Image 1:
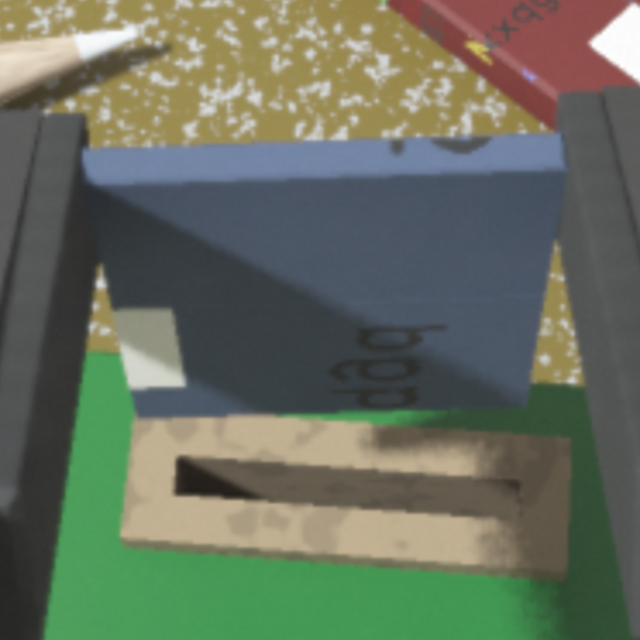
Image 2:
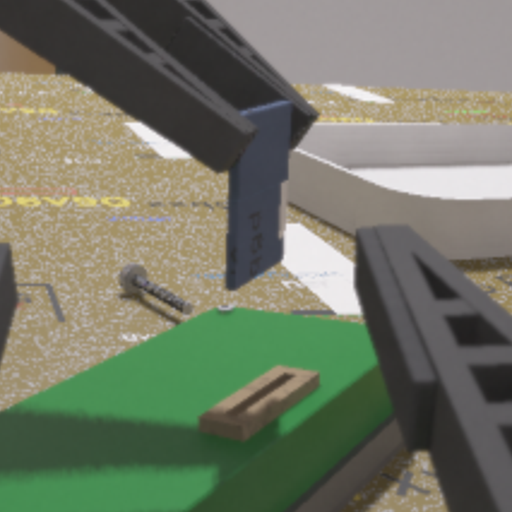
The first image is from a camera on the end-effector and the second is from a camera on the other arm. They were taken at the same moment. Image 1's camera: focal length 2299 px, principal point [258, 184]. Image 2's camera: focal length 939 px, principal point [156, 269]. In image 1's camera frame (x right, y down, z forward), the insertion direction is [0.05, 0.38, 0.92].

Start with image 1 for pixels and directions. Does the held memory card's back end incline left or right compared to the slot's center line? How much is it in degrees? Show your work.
Leading end at [330, 398]
30 mm back along its center line: [324, 175]
If it were straight, that would be at [318, 223]
The difference has a component of 6.4 px right
At about 19.95 px/mm, that's 6.4 / 19.95 = 0.3 mm
Its back end leans asin(0.3 / 30) = 1° that way, so its leading end points left
=> right, 1°

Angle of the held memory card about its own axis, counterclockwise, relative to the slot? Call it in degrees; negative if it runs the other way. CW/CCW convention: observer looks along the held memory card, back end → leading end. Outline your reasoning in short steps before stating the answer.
Across its leading end, its midline runs from [137, 404] to [524, 392]
Matched to the slot, that would run from [138, 385] to [524, 412]
So it's rolled about 6° counterclockwise
=> 6

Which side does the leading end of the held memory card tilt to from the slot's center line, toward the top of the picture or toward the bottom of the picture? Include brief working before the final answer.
Leading end at [330, 398]
30 mm back along its center line: [324, 175]
If it were straight, that would be at [318, 223]
The difference has a component of 48.1 px toward the top of the picture
At about 18.39 px/mm, that's 48.1 / 18.39 = 2.6 mm
Its back end leans asin(2.6 / 30) = 5° that way, so its leading end points toward the bottom of the picture
=> down

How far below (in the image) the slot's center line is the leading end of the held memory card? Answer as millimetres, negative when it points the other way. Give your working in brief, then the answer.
Leading end at [330, 398], slot at [346, 487]
Gap along the axis ≈ 24.1 mm
Pushed straight in, it lands at [337, 497]
Its miss has a component of 9.4 px toward the bottom of the picture
Scale that way ≈ 13.55 px/mm
Offset = 9.4 / 13.55 = 0.7 mm
=> 0.7
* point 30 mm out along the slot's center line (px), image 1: [340, 358]
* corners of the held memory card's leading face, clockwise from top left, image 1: [137, 389], [523, 377], [525, 408], [136, 420]
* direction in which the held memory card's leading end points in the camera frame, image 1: [0.04, 0.46, 0.89]
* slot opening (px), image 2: [261, 393]
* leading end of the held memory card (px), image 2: [255, 274]
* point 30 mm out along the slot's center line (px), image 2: [256, 245]
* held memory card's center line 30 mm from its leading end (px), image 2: [262, 118]
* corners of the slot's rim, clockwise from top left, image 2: [222, 413], [284, 372], [297, 374], [236, 416]
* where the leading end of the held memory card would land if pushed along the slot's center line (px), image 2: [260, 391]
